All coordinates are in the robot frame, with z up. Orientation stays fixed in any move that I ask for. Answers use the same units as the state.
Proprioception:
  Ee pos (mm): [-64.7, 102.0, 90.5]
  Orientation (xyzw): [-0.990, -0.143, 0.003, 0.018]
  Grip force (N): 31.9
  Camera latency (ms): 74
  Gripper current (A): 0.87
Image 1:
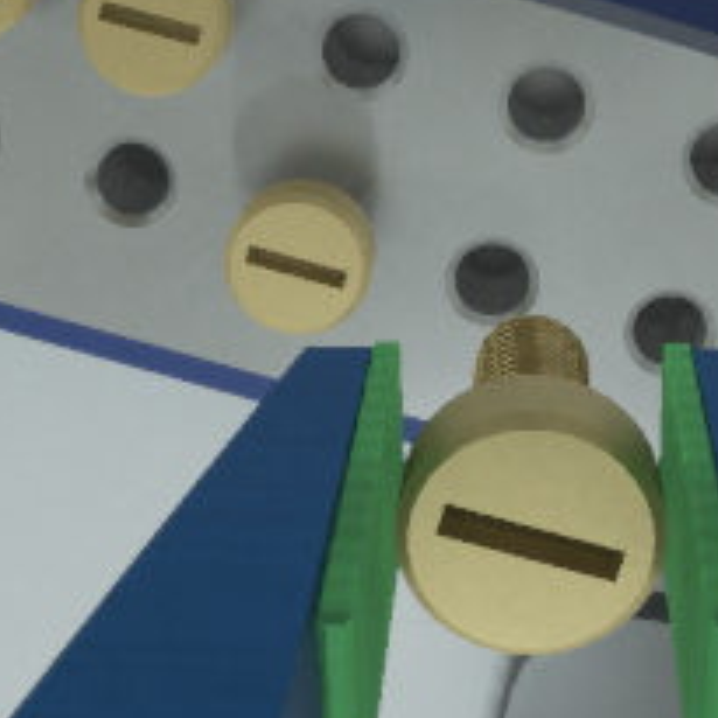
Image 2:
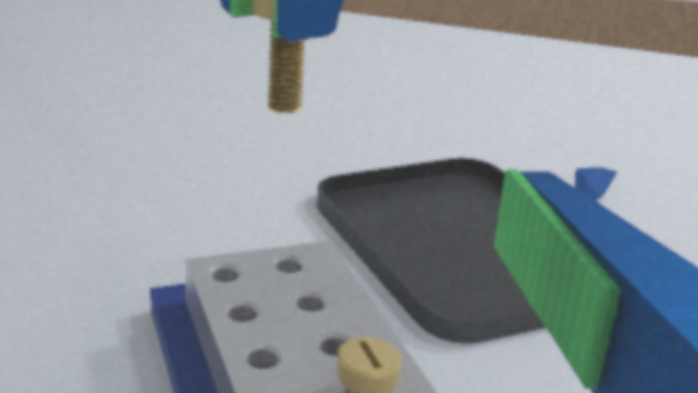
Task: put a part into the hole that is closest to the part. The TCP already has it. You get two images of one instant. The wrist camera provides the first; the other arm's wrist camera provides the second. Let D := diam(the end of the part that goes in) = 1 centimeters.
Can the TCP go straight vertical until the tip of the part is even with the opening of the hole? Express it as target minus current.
[0.0, 0.0, -86.8]
